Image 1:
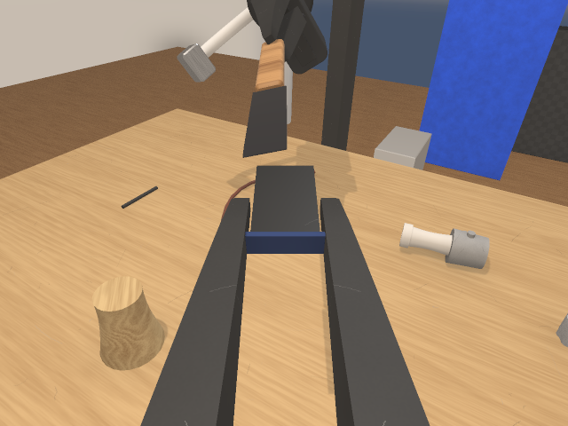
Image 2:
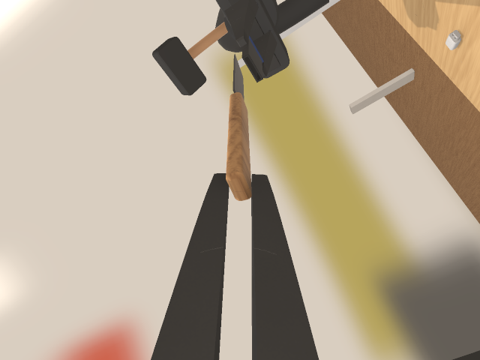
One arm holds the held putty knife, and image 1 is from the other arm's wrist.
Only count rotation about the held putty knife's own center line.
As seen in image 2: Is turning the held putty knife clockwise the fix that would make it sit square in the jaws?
yes

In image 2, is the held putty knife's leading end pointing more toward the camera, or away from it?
away

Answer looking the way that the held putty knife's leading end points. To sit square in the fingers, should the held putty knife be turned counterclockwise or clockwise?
clockwise

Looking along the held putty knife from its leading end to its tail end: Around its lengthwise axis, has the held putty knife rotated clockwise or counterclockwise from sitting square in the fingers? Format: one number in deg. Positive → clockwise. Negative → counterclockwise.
20

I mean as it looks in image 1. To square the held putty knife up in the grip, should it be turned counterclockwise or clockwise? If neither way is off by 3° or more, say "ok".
counterclockwise
